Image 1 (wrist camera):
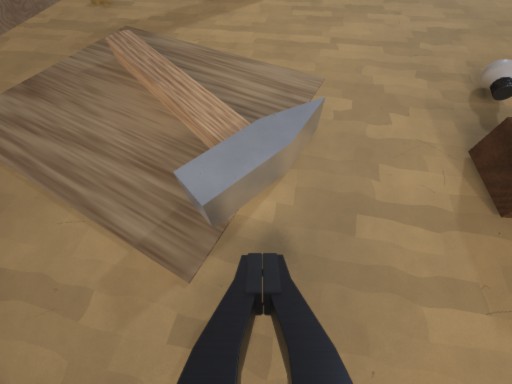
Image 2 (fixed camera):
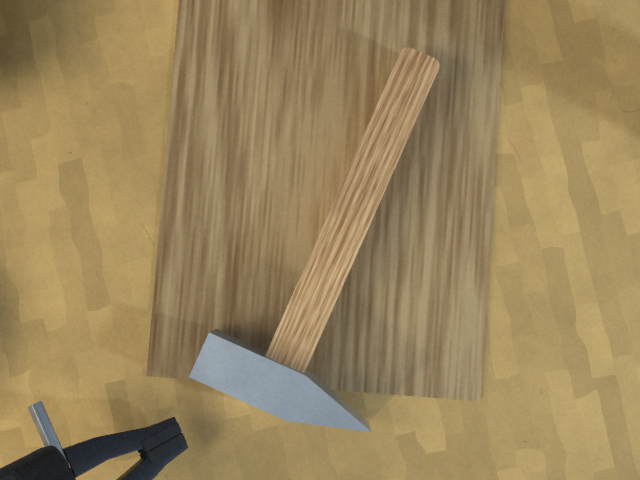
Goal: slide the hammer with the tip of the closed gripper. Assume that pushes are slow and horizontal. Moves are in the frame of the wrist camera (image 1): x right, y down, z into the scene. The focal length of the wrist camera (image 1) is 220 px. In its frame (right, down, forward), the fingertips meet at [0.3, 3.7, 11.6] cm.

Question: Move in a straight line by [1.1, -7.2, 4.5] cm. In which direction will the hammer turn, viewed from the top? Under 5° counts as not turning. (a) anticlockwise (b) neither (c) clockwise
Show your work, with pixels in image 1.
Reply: The push goes from [262, 262] to [275, 144].
In image 1, it goes mostly up.
The center of mass is at [240, 149].
The push's line passes right of the center of mass.
Pushing up, right of the center of mass, turns it counterclockwise.
Answer: a

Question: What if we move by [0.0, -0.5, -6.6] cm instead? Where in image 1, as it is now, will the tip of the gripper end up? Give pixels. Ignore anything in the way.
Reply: [270, 334]
